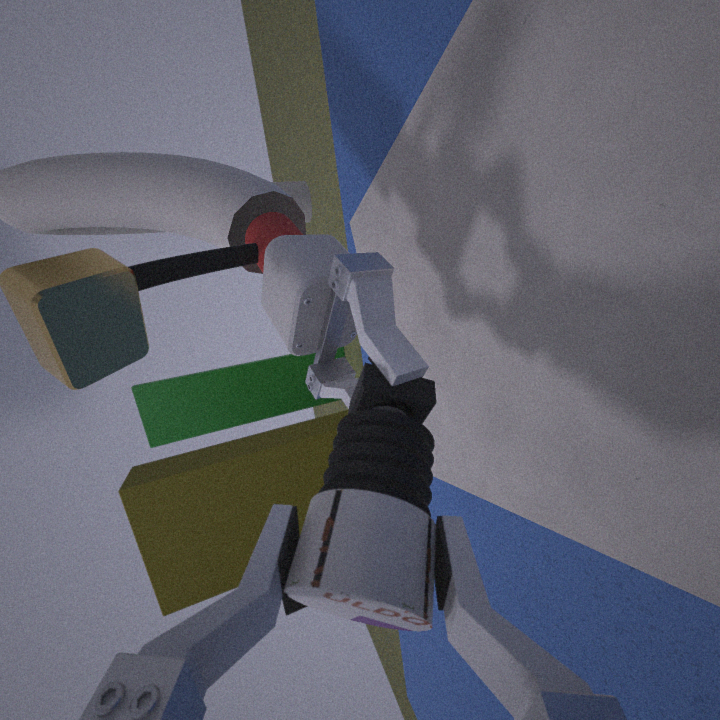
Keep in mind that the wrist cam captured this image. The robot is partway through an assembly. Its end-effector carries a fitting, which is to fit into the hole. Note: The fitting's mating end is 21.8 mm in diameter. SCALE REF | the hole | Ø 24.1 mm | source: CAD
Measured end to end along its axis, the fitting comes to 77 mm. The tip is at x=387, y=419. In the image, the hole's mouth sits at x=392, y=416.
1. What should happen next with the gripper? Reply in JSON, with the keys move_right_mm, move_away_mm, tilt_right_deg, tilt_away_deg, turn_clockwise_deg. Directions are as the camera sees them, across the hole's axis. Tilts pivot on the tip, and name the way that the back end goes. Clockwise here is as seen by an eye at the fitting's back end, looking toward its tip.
{"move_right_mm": 2.1, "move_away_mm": 2.9, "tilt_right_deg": 6, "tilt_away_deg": -3, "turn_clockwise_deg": 0}
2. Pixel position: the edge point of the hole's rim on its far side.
x=391, y=430
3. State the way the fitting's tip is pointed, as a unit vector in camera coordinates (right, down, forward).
[0.19, -0.70, 0.68]
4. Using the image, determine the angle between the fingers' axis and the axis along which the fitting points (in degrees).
20°
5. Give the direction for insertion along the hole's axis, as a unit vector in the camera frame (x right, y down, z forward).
[0.10, -0.68, 0.73]
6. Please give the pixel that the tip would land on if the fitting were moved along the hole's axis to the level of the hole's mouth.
x=388, y=412
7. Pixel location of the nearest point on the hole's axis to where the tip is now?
x=392, y=423
